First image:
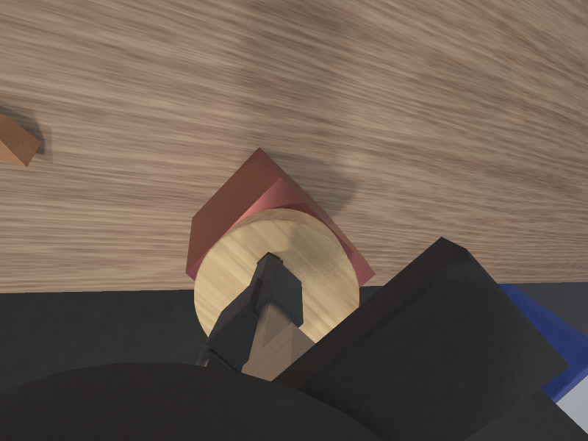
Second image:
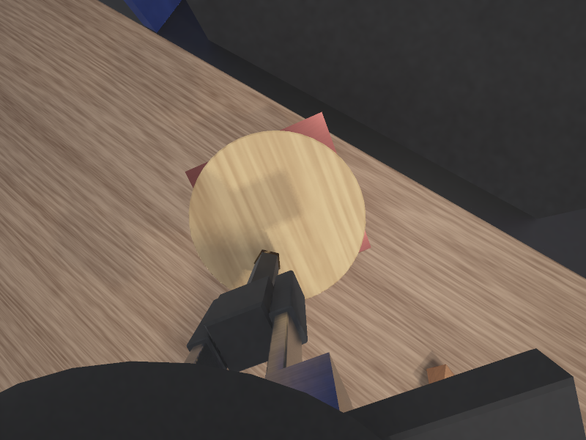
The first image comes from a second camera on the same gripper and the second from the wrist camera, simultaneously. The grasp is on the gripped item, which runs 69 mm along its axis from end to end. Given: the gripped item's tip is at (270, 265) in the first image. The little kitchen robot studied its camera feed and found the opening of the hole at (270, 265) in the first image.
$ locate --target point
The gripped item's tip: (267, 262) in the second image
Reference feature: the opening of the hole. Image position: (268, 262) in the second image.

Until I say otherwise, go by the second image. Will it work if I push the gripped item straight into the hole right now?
Yes. It's lined up and straight, so push it straight in.

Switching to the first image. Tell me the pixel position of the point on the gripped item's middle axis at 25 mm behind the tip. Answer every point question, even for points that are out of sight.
(265, 285)

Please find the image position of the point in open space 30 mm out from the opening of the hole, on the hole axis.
(264, 288)

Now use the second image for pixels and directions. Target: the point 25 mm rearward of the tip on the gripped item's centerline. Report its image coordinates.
(262, 281)

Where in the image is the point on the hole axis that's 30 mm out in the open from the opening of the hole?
(261, 285)

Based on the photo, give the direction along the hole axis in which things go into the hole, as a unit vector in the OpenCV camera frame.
[-0.01, -0.22, 0.98]

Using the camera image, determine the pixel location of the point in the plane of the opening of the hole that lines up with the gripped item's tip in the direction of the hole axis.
(268, 262)

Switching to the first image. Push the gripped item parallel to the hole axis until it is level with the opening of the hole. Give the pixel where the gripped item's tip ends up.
(270, 265)
